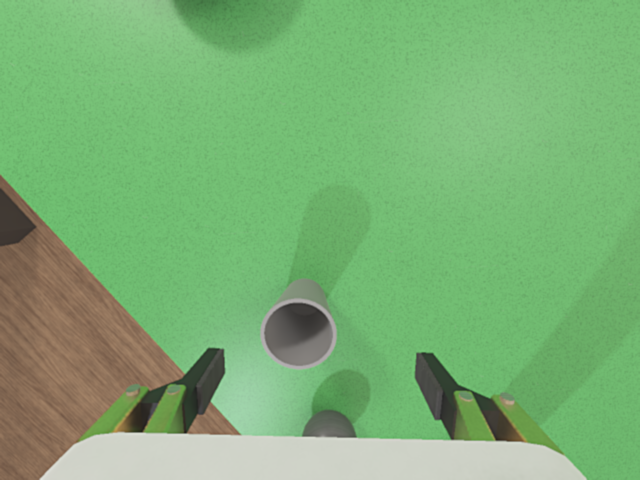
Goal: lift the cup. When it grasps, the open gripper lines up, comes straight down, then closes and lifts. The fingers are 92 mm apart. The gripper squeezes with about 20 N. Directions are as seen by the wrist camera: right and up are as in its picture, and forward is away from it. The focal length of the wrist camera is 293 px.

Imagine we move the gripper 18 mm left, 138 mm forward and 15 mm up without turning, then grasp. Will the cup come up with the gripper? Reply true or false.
false
